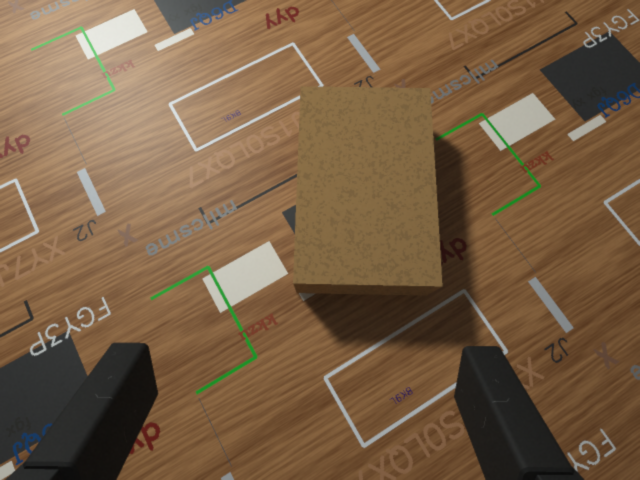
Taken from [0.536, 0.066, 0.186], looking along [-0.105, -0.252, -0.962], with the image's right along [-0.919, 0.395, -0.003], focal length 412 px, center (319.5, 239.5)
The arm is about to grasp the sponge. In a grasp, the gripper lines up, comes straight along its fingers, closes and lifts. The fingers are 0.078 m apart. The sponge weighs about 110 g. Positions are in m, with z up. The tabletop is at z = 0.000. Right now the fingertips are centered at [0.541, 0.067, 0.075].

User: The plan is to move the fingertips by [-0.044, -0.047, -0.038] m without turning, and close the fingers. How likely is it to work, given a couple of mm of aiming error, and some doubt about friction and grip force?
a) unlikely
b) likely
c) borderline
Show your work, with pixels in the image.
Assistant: Open fingertips: [265, 202] and [467, 203]
Their height above the table: 0.037 m
Way in: clear.
Between the pads: nothing. They close 0.009 m short of it.
Answer: a
